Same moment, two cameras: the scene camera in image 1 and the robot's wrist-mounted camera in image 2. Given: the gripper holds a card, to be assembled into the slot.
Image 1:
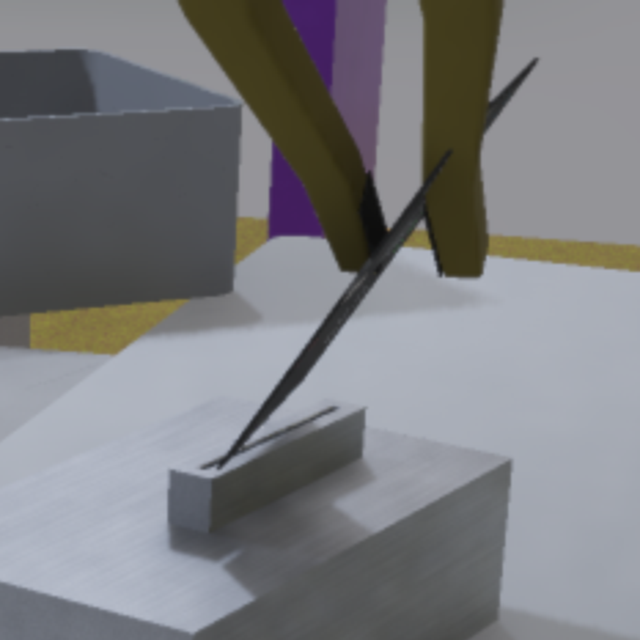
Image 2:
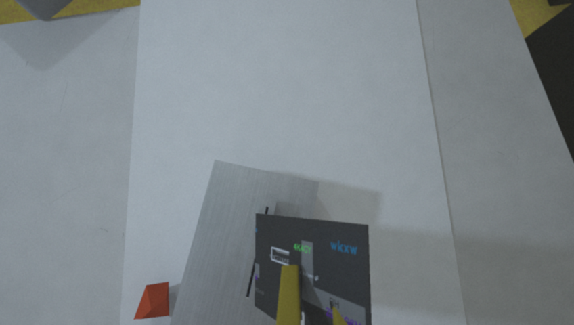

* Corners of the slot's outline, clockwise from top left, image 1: (199, 466), (331, 406), (338, 408), (206, 468)
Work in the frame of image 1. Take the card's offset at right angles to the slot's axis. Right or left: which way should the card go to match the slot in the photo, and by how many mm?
Right, 2 mm
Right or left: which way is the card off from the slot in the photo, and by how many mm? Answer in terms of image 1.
Left, 2 mm
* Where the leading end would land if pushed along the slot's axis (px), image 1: (260, 441)
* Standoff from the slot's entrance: 0.004 m
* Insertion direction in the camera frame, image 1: [-0.03, 0.93, 0.38]
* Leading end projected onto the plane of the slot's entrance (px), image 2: (256, 257)
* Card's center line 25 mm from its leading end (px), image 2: (277, 267)
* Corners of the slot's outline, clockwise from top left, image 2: (266, 207), (268, 208), (249, 296), (246, 295)
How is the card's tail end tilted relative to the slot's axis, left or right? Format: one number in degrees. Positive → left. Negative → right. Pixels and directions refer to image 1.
-29
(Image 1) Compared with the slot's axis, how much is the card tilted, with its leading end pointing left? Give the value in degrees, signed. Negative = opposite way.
29
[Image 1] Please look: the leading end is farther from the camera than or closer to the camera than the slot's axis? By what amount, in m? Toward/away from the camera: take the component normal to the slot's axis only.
0.004 m closer
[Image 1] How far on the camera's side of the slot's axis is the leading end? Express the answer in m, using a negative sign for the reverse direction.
0.004
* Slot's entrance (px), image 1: (271, 436)
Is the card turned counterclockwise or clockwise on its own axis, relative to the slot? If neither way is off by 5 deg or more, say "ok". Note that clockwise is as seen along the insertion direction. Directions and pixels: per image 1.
Counterclockwise
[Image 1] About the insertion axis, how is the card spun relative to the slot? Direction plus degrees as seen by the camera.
CCW 14°
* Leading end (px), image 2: (255, 258)
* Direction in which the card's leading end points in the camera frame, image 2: [-0.56, 0.10, 0.82]
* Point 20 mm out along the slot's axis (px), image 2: (255, 254)
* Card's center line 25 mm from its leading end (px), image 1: (327, 332)
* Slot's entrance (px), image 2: (257, 250)
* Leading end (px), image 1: (261, 422)
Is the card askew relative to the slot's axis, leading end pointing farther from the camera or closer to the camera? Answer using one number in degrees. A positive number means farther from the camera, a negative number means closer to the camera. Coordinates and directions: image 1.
15
